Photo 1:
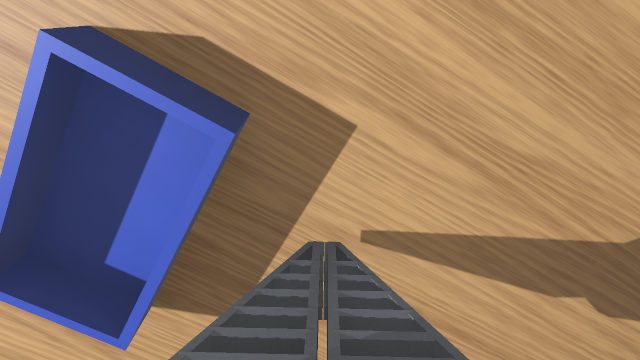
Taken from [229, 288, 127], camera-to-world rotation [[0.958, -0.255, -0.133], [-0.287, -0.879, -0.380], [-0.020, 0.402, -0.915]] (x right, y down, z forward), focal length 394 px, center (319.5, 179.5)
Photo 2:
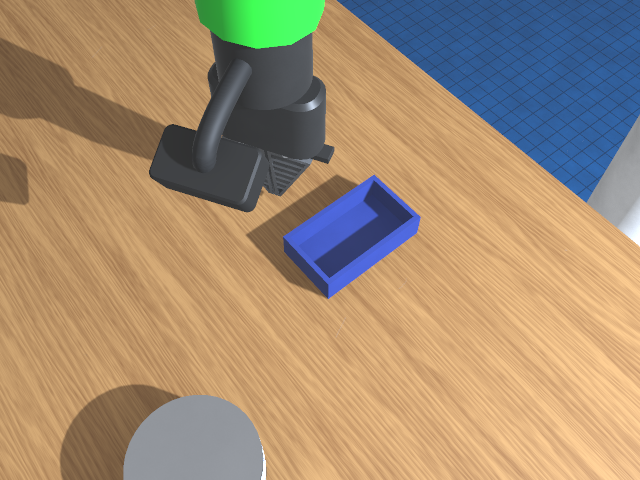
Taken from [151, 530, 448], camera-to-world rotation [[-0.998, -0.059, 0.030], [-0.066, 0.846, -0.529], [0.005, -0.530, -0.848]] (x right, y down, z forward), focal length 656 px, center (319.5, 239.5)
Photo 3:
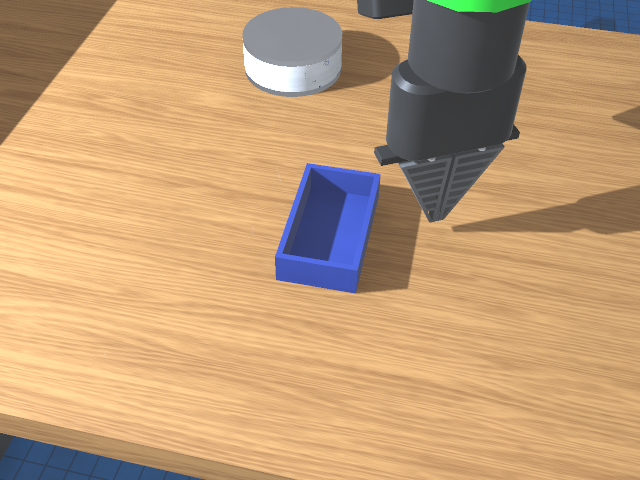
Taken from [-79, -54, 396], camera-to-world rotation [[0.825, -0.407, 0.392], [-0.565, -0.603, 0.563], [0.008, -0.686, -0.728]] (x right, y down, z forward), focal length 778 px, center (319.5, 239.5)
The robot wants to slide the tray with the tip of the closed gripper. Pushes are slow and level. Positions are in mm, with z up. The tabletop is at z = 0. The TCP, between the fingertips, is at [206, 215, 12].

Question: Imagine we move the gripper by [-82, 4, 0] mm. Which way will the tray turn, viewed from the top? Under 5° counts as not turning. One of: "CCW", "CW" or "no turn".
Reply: CW

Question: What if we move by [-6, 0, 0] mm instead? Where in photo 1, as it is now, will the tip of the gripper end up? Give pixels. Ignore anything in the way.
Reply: [308, 251]

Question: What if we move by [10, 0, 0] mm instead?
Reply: [352, 241]
